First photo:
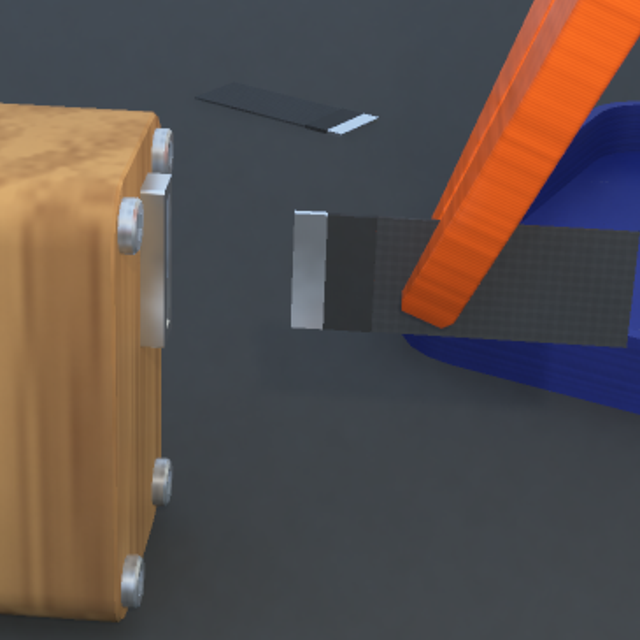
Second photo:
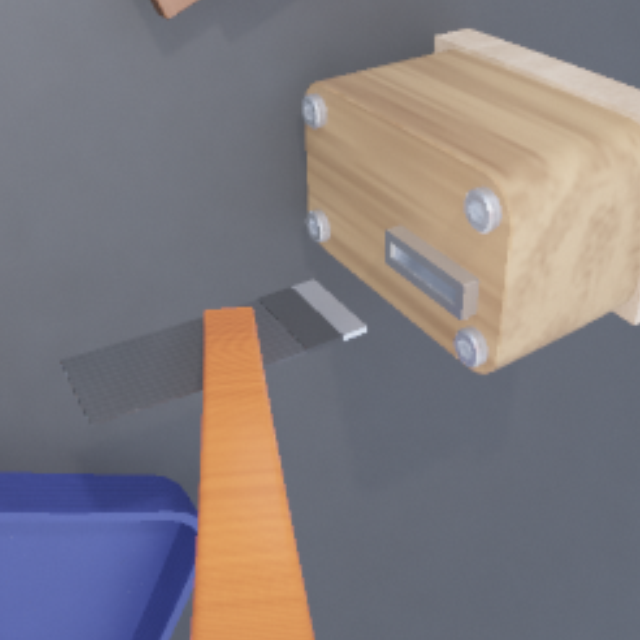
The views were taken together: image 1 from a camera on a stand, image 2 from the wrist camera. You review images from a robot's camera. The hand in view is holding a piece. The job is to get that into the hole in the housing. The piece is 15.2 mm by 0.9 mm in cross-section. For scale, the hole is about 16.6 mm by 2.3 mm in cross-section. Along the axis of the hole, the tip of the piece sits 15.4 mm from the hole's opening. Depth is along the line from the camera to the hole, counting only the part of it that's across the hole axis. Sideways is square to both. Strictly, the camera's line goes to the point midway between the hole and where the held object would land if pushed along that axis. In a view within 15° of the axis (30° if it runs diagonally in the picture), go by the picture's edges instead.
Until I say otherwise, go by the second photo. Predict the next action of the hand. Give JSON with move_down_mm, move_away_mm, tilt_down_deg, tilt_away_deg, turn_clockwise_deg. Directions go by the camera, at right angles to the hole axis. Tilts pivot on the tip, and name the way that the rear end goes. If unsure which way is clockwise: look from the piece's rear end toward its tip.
{"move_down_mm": 0.0, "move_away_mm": 0.0, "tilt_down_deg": 0, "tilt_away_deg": 0, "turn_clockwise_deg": 0}
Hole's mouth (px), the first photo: (168, 262)
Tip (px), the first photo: (292, 269)
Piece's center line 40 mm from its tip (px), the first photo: (620, 289)
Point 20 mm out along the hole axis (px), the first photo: (330, 271)
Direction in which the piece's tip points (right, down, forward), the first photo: [-1.00, -0.06, 0.05]
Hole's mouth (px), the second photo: (421, 273)
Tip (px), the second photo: (339, 304)
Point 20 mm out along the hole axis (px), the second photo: (313, 313)
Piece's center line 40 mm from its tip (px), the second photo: (84, 388)
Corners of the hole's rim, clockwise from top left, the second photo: (392, 245), (454, 291), (453, 303), (392, 257)
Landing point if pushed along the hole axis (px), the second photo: (421, 273)
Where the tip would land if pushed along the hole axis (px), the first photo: (168, 262)

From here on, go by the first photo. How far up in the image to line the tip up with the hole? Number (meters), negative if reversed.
0.000
